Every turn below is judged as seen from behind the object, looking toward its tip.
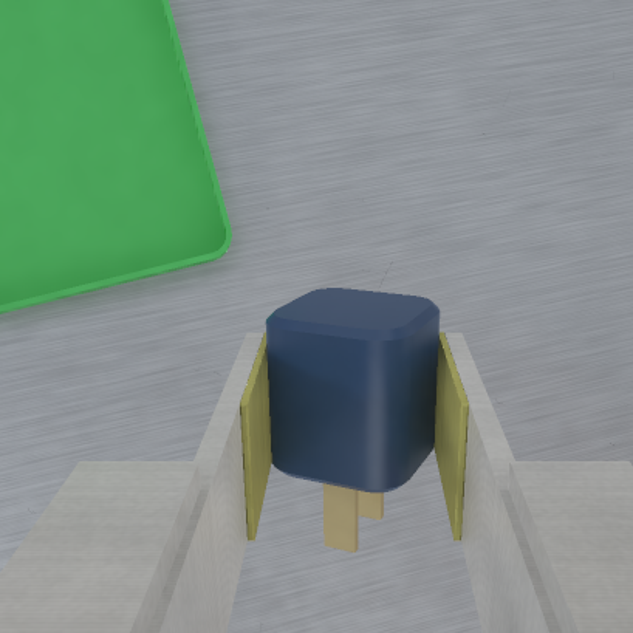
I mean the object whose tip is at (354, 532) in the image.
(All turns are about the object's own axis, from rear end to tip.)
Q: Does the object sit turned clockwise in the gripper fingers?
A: yes

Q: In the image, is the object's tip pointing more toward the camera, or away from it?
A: away
